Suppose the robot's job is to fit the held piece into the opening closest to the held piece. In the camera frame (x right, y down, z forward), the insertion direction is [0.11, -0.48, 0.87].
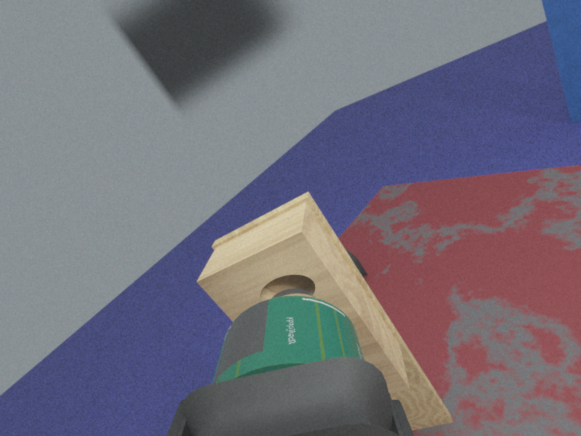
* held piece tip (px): (290, 300)
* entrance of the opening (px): (287, 292)
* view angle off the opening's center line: 43°
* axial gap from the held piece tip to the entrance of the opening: 1.6 mm
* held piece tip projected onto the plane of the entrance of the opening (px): (290, 297)

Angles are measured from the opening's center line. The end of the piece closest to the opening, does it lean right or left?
It leans left.

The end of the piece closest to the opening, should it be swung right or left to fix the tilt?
It should be swung right.

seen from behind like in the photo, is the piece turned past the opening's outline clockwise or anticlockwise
clockwise

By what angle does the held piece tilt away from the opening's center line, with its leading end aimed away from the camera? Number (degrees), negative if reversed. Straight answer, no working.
9

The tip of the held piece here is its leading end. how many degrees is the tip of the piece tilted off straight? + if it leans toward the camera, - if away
-9°

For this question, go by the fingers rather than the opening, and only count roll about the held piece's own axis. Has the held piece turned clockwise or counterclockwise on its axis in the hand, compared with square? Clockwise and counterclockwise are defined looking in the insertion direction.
counterclockwise

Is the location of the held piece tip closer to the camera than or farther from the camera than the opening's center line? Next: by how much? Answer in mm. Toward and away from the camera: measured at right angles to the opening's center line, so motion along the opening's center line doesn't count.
2.4 mm farther

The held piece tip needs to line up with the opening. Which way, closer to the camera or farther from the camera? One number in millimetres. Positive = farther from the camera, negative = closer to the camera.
-2.4

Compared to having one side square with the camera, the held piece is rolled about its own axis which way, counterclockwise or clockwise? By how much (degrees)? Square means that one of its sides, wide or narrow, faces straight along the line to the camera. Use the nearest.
15° counterclockwise
